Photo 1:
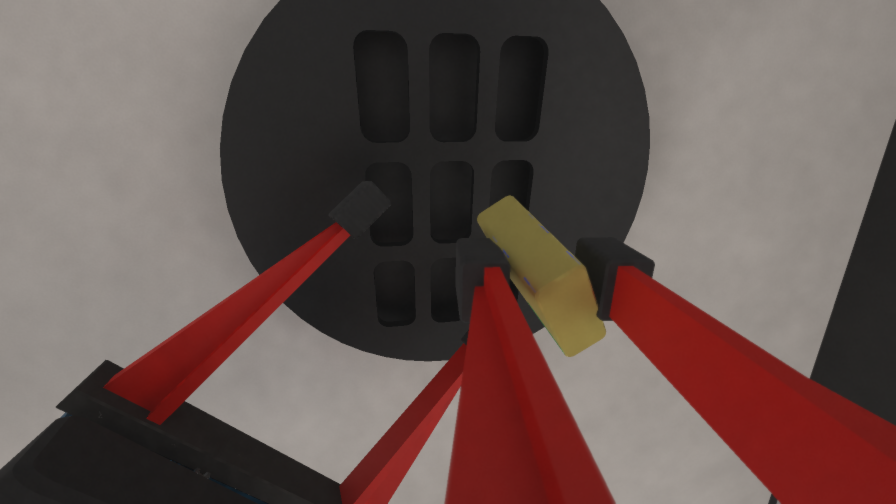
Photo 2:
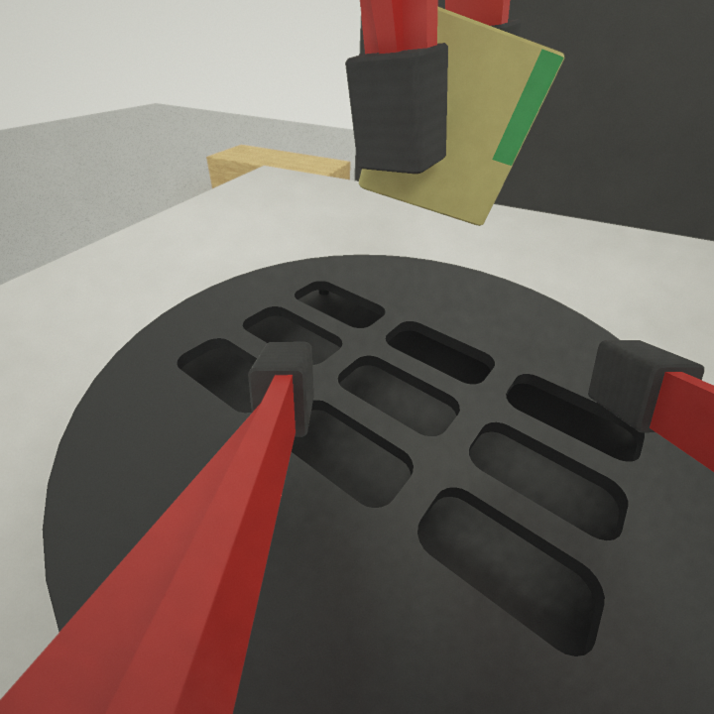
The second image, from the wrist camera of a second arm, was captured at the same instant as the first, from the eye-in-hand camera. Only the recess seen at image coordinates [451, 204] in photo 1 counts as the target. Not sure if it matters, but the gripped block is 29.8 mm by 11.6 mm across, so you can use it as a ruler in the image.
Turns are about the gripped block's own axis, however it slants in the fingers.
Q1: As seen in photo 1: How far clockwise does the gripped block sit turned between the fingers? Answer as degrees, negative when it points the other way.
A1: -29
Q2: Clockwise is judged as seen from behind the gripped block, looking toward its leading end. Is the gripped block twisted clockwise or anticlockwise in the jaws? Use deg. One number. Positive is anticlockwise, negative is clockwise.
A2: +29
